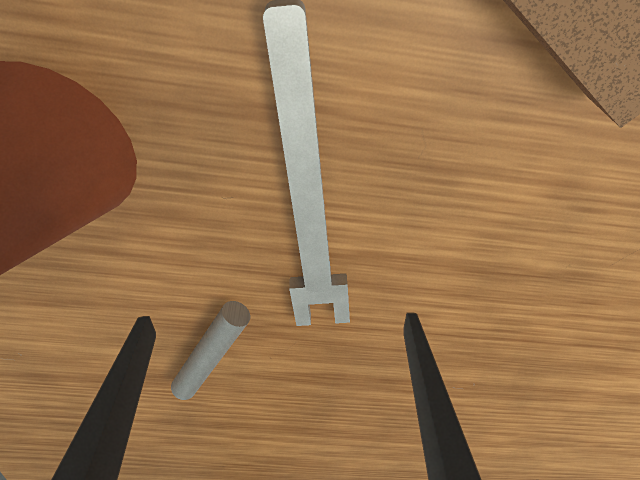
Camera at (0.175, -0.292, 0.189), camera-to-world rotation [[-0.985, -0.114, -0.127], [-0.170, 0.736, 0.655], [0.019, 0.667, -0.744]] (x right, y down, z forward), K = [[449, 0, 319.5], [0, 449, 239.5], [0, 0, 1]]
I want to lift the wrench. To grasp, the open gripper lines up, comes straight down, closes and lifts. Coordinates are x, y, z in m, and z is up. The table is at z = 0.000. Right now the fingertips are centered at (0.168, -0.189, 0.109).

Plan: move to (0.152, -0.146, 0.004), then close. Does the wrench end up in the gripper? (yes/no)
yes

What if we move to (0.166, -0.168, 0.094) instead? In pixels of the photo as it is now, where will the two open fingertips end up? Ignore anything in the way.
(172, 326) and (383, 323)

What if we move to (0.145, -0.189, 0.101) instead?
(234, 310) and (470, 306)

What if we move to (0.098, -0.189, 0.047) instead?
(367, 217) and (543, 216)

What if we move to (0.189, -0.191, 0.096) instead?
(87, 278) and (330, 275)
